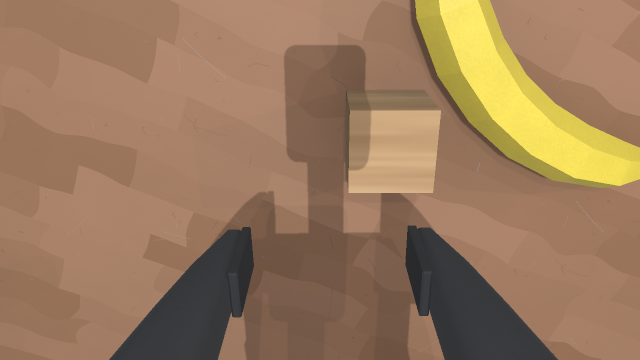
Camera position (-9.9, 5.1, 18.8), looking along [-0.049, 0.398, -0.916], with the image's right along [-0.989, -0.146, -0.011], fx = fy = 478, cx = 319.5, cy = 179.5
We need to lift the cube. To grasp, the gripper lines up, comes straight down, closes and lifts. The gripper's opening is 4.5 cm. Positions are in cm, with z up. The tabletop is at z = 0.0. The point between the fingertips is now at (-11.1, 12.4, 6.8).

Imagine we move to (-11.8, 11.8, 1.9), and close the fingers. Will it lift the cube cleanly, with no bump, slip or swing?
No.

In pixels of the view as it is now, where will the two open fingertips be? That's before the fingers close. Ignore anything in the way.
(290, 168) and (408, 166)
